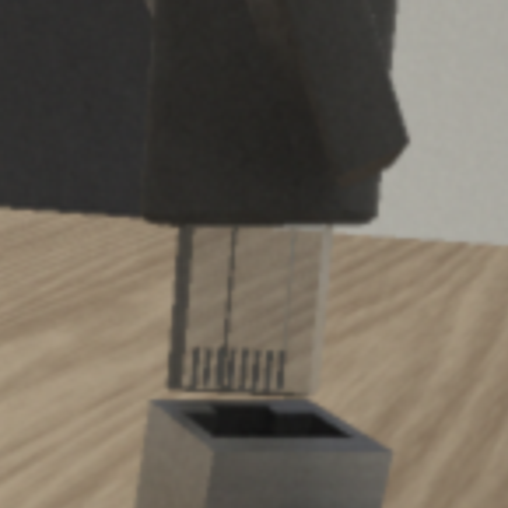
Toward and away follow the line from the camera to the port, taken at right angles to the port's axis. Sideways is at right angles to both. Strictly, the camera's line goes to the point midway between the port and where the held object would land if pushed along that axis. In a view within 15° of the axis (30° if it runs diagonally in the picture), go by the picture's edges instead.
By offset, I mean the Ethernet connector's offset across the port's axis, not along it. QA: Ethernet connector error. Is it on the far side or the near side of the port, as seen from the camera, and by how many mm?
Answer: Far side, 4 mm
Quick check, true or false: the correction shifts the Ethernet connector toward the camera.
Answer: True
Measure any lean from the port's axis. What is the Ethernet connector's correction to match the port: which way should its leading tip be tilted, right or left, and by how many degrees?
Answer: Left, 5 degrees
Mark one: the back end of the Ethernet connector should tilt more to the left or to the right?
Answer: right
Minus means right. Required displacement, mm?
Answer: -2 mm
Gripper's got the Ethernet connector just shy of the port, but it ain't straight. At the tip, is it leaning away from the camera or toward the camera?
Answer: Toward
